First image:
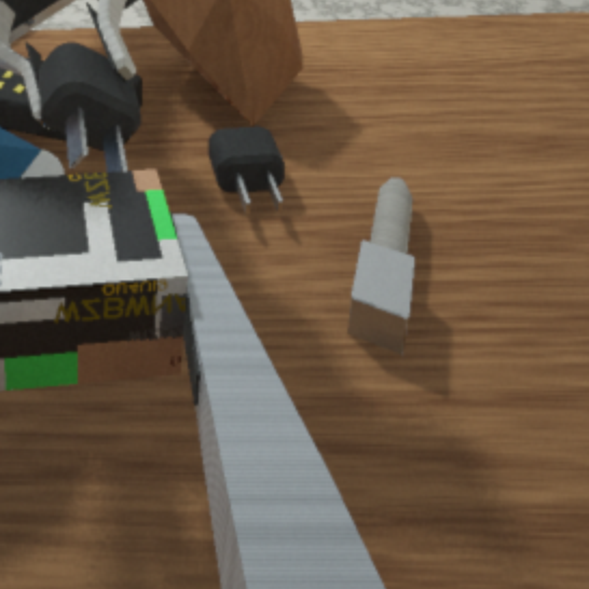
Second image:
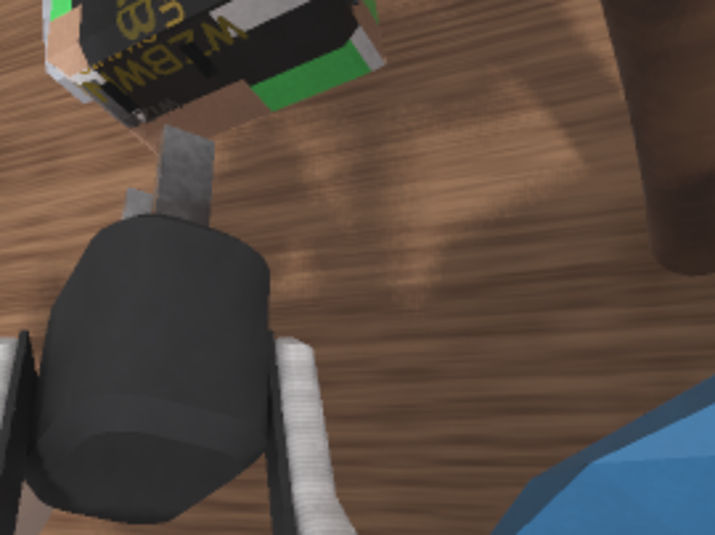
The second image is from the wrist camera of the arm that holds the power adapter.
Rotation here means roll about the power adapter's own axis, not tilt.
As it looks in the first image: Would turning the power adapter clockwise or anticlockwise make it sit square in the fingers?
clockwise
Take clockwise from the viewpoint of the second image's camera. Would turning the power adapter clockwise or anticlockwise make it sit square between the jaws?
anticlockwise
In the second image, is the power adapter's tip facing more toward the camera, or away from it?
away
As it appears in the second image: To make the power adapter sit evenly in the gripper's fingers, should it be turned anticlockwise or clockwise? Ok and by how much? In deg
anticlockwise, 23°
